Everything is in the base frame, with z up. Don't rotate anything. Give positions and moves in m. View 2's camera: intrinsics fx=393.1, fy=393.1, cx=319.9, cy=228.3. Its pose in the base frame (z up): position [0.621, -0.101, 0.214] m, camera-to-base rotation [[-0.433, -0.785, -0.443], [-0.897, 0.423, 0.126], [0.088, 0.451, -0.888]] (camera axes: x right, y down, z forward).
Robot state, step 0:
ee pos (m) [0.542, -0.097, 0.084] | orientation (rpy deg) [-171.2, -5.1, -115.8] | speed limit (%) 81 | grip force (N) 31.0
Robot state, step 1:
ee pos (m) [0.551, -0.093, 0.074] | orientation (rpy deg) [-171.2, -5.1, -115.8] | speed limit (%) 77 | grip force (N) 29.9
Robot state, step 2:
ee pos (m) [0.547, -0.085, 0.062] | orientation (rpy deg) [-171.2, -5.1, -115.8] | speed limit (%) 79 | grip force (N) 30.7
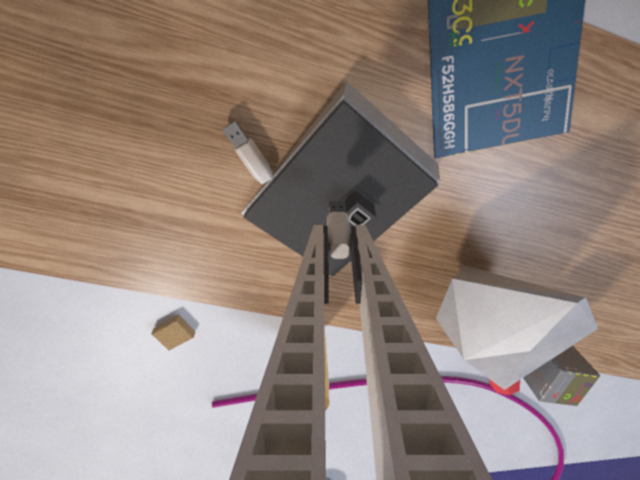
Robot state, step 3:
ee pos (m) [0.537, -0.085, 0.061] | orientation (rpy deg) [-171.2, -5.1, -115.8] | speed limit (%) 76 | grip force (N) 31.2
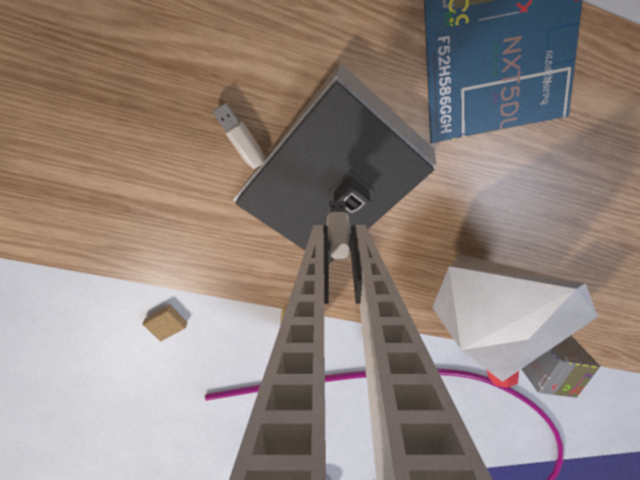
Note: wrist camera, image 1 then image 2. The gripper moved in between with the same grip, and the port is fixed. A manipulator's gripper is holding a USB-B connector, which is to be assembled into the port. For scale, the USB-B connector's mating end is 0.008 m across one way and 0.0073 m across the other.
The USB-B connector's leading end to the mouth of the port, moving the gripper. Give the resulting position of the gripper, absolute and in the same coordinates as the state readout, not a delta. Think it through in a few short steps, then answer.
Now at [0.537, -0.085, 0.061]
Move by [-0.005, -0.008, -0.007]
x: 0.537 - 0.005 = 0.532
y: -0.085 - 0.008 = -0.093
z: 0.061 - 0.007 = 0.054
Answer: [0.532, -0.093, 0.054]
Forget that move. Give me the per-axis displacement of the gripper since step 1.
[-0.014, 0.008, -0.013]
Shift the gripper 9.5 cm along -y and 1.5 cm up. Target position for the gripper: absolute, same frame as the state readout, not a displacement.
[0.537, -0.180, 0.076]
